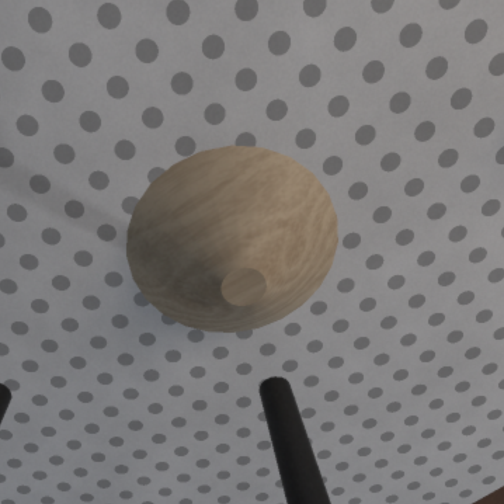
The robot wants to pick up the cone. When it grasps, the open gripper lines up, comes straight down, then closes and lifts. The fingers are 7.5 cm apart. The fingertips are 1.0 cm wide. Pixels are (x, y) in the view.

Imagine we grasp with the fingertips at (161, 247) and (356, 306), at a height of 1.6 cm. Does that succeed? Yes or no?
No
